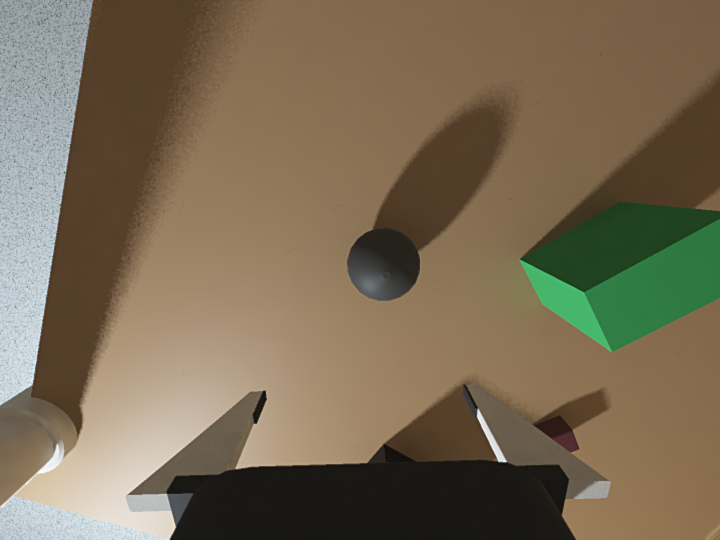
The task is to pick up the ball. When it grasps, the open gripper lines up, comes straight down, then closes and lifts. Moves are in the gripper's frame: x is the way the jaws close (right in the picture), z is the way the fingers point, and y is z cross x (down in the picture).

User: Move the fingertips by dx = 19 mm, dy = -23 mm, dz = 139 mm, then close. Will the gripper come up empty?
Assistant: No

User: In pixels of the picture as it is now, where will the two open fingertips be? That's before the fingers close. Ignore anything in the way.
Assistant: (329, 266) and (435, 263)

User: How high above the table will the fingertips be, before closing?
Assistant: 32 mm

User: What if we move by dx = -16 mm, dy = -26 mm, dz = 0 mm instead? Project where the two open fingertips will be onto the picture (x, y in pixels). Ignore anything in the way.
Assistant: (225, 346) and (431, 339)

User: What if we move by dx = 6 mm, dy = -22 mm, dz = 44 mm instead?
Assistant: (293, 313) and (451, 308)
